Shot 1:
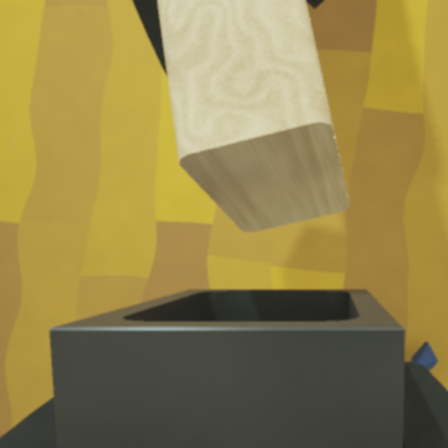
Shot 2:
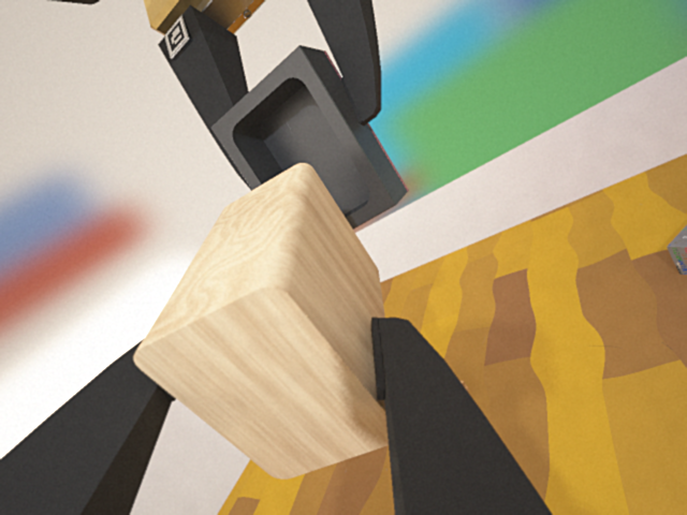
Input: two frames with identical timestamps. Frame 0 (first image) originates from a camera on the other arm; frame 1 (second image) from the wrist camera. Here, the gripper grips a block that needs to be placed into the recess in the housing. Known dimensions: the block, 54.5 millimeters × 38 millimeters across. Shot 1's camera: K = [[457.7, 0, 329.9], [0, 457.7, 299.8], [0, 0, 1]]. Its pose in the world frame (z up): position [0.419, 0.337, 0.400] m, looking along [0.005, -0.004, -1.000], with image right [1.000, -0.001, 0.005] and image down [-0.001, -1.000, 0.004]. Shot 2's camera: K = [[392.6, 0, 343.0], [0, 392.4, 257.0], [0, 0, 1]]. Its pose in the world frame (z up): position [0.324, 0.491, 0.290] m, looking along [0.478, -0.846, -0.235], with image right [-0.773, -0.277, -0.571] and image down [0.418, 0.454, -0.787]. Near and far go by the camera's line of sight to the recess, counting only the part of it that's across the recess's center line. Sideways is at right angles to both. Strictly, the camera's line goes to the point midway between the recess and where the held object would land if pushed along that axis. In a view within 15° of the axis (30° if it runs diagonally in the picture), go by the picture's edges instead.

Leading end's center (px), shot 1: [278, 188]
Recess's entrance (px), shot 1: [261, 301]
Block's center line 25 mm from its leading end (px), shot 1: [264, 113]
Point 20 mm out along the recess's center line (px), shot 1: [260, 214]
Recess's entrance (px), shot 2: [298, 164]
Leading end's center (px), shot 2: [304, 244]
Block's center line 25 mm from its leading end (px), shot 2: [297, 283]
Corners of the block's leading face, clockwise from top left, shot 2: [217, 211], [306, 158], [382, 275], [302, 313]
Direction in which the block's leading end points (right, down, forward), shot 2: [0.00, -0.53, 0.85]
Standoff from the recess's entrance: 29.6 mm
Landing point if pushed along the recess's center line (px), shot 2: [332, 221]
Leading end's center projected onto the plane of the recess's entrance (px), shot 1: [279, 291]

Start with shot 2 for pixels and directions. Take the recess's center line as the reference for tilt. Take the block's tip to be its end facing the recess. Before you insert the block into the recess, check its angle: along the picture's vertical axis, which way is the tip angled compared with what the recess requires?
Up

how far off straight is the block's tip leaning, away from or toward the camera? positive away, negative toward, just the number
+12.4°

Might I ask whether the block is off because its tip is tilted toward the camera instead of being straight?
No

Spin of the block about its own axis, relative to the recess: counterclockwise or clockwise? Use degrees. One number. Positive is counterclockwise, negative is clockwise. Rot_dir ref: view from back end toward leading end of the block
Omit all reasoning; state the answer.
-5.7

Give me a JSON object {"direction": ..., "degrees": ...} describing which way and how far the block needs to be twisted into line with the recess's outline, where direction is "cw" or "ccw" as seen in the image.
{"direction": "ccw", "degrees": 5.7}

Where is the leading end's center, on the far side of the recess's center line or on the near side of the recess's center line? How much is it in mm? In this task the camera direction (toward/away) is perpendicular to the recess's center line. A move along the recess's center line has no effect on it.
0.4 mm to the near side

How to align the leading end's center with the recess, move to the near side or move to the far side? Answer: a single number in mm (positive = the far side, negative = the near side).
0.4

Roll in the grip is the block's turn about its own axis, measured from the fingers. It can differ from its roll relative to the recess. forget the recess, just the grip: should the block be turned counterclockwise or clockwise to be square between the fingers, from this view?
clockwise

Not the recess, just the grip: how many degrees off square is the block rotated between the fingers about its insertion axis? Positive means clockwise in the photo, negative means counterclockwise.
-29.7°
